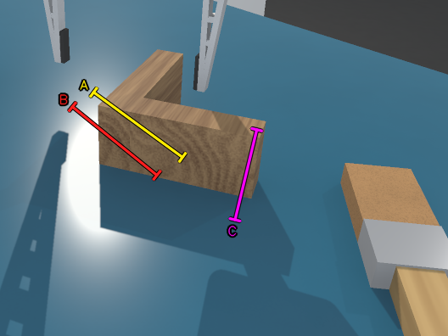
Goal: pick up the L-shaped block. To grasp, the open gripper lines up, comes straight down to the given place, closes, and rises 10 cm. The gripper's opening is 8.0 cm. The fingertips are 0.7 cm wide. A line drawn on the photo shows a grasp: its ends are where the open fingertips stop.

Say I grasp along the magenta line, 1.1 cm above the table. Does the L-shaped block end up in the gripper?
Yes.
